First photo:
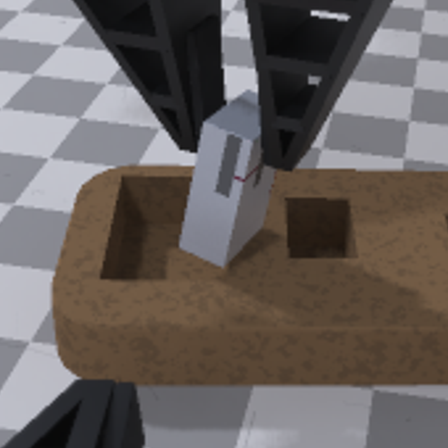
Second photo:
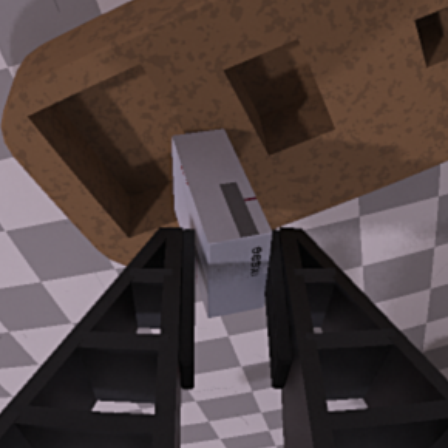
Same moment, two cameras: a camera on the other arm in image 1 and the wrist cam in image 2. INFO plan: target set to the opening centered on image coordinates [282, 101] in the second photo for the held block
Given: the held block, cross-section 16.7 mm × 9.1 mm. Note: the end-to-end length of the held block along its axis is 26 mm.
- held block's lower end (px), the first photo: (221, 237)
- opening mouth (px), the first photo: (320, 226)
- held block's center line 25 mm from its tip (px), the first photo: (248, 120)
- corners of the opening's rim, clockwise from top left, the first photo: (285, 197), (348, 198), (358, 258), (288, 257)
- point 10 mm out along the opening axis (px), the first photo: (323, 182)
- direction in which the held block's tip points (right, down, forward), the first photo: [-0.25, 0.82, 0.52]
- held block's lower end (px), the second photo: (198, 170)
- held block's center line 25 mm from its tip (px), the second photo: (236, 272)
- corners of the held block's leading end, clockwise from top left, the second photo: (171, 135), (223, 128), (221, 201), (174, 208)
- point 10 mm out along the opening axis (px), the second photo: (293, 138)
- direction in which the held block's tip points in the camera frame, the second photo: [-0.25, -0.54, 0.80]
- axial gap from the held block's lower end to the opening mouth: 1 mm
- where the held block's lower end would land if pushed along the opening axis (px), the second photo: (197, 165)
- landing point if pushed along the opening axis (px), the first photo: (221, 243)
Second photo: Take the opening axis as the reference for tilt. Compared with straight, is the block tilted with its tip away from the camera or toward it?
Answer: It's tilted with its tip away from the camera.
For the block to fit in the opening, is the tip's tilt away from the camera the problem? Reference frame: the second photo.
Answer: Yes
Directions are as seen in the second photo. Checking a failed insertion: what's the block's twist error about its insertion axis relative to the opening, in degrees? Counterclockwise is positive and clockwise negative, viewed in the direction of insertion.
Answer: -25.6°
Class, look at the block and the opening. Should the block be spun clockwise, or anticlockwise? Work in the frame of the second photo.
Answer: anticlockwise
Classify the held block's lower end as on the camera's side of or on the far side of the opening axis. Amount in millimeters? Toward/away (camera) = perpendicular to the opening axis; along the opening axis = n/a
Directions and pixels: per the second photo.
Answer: far side, 11 mm
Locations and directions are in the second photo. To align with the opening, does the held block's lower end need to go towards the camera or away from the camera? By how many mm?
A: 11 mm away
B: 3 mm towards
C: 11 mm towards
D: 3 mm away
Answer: C
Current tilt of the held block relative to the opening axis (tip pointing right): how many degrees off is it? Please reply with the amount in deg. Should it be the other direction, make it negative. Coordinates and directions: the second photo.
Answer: -9.9
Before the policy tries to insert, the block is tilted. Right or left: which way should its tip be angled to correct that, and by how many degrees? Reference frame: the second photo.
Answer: Right, 9.9 degrees
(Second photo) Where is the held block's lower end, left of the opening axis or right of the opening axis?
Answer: left
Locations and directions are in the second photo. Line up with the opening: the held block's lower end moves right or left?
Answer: right
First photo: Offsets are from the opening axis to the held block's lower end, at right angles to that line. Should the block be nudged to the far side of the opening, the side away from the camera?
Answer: Yes
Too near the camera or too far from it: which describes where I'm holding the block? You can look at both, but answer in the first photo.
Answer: Too near the camera.
